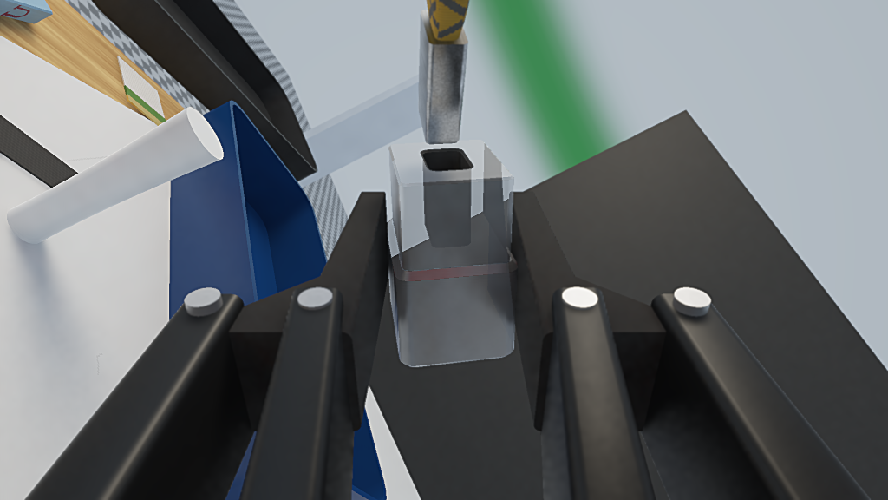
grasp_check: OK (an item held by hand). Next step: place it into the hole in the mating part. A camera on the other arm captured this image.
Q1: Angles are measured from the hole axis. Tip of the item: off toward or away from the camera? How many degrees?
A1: Away, 21°

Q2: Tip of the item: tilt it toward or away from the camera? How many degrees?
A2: Toward, 21°

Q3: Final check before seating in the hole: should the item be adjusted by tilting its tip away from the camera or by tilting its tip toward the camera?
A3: It should be adjusted by tilting its tip 21° toward the camera.

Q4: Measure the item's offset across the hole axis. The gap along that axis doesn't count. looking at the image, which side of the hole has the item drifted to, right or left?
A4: left

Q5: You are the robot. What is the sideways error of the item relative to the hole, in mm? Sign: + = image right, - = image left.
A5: -1.4 mm

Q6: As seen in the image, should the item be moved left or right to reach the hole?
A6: Right

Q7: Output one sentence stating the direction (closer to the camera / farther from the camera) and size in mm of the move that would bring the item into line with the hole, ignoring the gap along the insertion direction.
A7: Move it 1.7 mm farther from the camera.

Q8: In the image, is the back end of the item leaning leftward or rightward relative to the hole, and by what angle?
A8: Rightward, 4°
